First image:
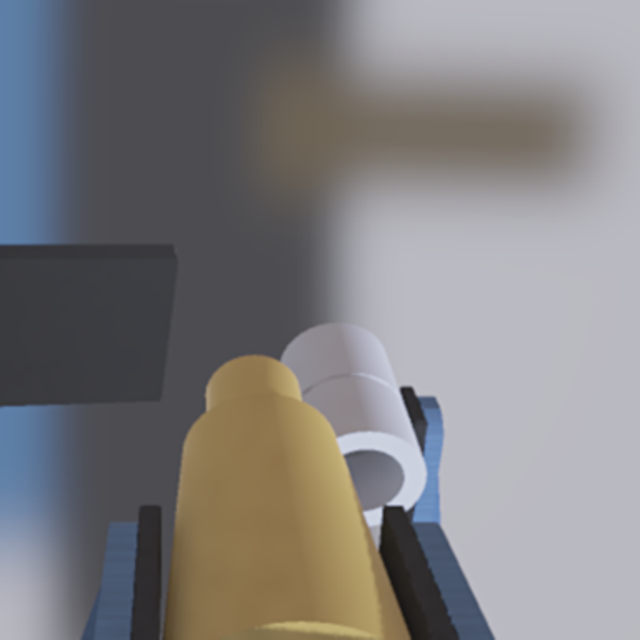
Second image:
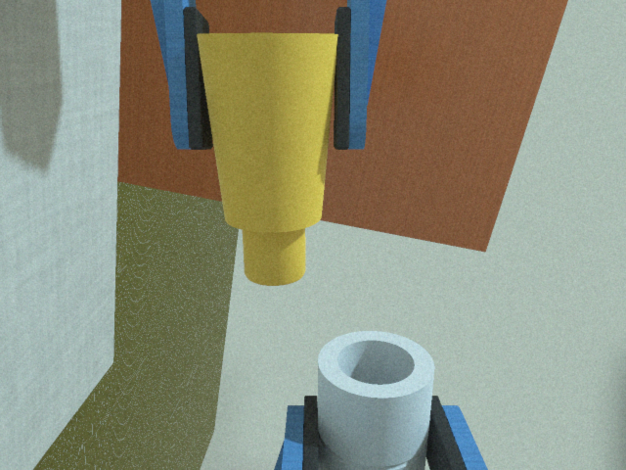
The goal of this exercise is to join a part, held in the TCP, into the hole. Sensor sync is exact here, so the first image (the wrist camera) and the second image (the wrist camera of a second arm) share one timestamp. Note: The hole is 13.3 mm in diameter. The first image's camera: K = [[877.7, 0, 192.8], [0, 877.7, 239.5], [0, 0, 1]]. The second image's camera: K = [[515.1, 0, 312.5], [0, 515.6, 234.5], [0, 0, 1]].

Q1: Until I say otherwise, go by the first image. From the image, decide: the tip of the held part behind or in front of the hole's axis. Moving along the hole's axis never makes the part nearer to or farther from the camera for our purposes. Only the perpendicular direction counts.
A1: In front

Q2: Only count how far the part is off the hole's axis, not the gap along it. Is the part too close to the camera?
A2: Yes.
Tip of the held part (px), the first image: [252, 391]
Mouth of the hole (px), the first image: [362, 481]
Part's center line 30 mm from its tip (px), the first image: [273, 567]
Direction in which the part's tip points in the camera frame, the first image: [-0.02, -0.48, 0.88]
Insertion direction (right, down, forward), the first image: [-0.02, -0.48, 0.88]
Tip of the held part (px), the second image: [275, 273]
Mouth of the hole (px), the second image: [375, 360]
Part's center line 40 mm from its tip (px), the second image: [269, 73]
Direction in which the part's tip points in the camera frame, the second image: [0.00, 0.94, 0.35]
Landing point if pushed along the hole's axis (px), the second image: [275, 300]
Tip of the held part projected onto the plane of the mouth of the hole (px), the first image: [249, 363]

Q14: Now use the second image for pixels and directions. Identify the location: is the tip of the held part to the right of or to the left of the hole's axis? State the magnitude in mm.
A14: Left, 19 mm

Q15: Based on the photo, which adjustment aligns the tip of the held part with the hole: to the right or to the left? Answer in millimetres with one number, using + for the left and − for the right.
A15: -19
